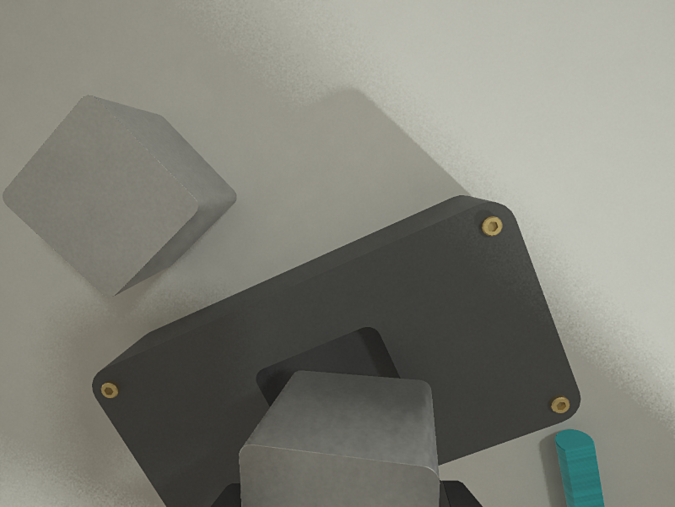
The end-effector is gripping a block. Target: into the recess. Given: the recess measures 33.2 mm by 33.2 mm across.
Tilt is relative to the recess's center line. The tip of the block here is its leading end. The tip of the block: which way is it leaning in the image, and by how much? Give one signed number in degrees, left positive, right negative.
-9°

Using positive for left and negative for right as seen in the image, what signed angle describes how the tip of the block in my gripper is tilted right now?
-9°

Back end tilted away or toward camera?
toward

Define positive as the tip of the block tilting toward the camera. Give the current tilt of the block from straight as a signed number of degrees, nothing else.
-4

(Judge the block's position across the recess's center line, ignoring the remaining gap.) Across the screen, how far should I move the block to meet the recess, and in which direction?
4.7 mm to the left

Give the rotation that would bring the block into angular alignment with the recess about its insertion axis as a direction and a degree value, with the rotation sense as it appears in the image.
anticlockwise 24 deg

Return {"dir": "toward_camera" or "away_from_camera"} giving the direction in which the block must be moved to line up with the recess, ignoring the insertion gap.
{"dir": "toward_camera"}
